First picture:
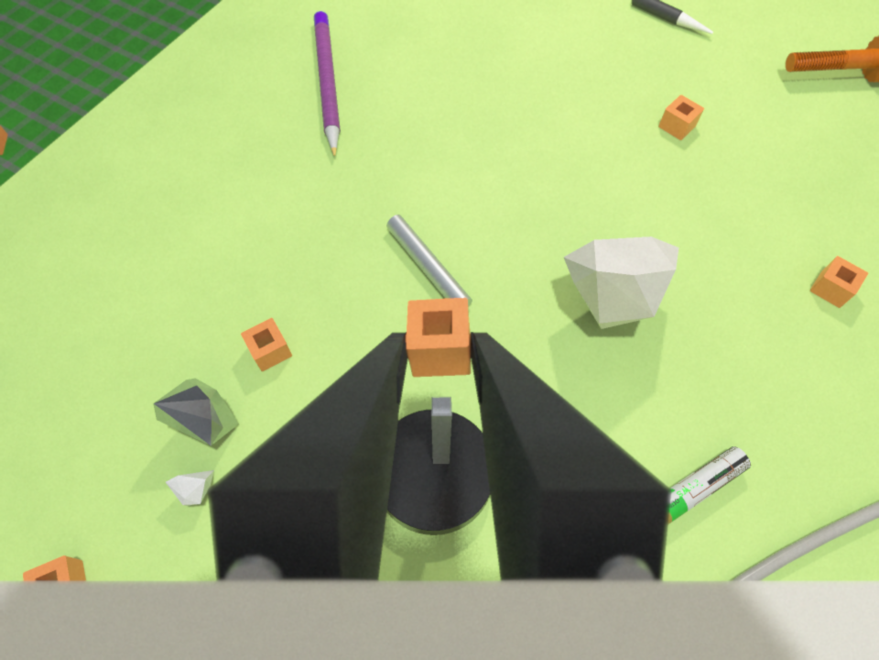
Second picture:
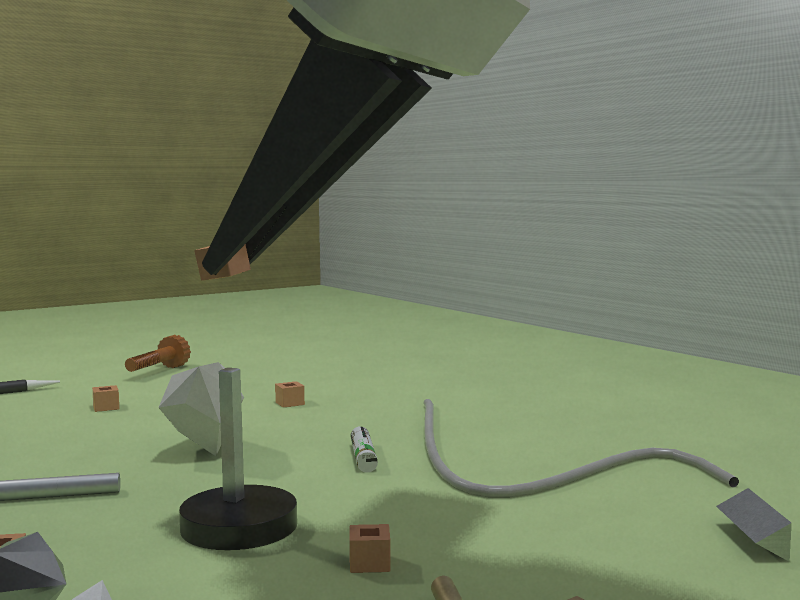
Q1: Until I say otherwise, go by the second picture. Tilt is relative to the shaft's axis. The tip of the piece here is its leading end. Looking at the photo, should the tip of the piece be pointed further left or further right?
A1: It should be pointed further left.

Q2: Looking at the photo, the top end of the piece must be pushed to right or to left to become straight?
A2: right

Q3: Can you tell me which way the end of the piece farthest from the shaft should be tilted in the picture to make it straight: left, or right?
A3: Right
